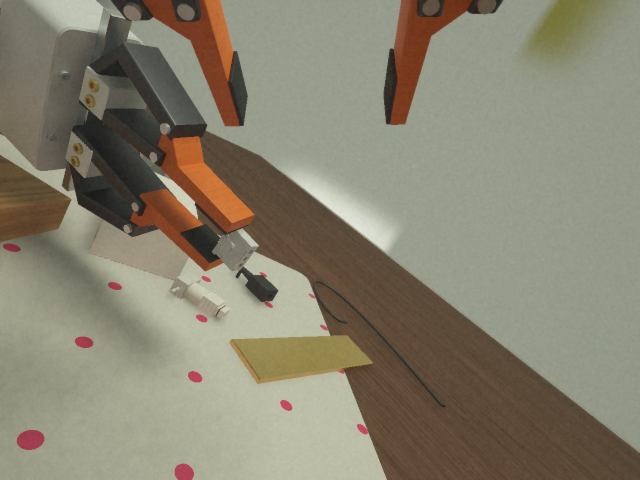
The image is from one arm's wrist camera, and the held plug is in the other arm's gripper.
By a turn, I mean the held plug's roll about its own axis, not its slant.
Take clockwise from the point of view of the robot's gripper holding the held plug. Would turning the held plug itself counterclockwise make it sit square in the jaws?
no

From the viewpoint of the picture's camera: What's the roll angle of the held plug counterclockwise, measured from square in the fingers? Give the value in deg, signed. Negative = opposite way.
-15

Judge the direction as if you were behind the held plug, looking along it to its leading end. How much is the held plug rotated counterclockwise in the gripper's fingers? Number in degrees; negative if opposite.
15
